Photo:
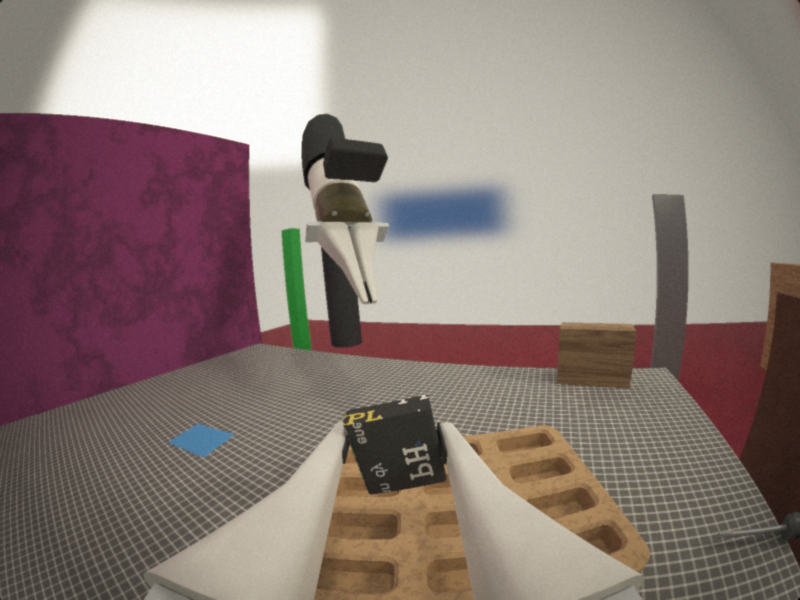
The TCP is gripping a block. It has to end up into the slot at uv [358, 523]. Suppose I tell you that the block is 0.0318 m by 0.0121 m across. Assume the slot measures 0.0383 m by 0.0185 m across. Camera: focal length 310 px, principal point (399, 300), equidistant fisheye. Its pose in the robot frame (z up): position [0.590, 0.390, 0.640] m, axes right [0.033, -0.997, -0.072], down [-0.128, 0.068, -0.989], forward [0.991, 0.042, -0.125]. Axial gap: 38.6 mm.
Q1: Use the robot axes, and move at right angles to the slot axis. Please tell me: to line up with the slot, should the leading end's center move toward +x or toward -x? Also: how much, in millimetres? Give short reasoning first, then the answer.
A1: Move to the right ≈ -24.4 mm, along [0.19, -0.98, 0.00]
Move further from the camera ≈ 14.0 mm, along [0.98, 0.19, 0.00]
x: -24.4 × 0.19 + 14.0 × 0.98 = 9.1 mm
=> +x, 9.1 mm
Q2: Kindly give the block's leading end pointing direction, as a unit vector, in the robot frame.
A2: [0.01, -0.15, -0.99]
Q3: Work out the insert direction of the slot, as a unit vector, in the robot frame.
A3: [0.00, 0.00, -1.00]
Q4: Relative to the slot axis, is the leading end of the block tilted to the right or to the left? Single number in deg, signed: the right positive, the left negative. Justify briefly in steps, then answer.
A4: Leading end at (406, 479)
30 mm back along its center line: (389, 420)
If it were straight, that would be at (401, 418)
The difference has a component of 12.5 px to the left
At about 2.73 px/mm, that's 12.5 / 2.73 = 4.6 mm
Its upper end leans asin(4.6 / 30) = 9° that way, so its leading end points to the right
=> 9
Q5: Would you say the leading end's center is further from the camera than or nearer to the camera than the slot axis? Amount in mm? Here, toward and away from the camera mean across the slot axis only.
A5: Nearer, 14.0 mm
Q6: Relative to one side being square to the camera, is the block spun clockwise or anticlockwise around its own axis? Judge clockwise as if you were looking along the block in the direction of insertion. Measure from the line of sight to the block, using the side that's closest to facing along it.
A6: Clockwise
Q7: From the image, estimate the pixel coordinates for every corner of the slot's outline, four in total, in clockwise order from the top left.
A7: (326, 509), (397, 511), (396, 537), (318, 533)
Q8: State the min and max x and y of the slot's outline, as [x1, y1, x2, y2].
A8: [318, 509, 397, 537]
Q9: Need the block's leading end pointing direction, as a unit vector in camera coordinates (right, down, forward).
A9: [0.23, 0.97, 0.12]
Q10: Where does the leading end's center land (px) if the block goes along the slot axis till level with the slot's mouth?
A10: (411, 536)
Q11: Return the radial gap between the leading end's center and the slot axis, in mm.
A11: 28.1 mm
